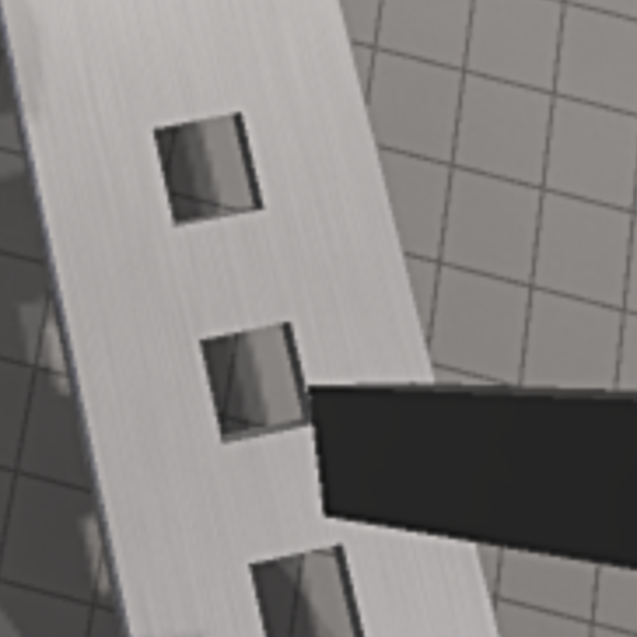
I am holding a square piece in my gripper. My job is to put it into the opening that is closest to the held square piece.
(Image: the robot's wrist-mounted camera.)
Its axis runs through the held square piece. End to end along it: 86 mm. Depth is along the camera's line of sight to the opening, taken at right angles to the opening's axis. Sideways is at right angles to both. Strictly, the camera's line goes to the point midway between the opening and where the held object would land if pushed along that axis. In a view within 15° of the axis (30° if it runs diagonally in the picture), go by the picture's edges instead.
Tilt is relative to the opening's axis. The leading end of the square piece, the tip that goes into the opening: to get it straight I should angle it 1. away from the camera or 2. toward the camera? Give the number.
1

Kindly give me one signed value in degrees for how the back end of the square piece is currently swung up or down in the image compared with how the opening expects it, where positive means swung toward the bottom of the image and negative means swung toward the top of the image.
-10°

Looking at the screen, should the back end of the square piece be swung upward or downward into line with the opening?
downward

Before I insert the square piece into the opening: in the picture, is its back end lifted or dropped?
Lifted

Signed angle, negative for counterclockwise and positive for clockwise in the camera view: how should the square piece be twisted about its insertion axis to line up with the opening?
-10°

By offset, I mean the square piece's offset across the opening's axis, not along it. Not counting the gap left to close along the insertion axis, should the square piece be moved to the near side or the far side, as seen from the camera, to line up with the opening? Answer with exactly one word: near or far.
far

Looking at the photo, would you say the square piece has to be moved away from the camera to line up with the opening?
Yes
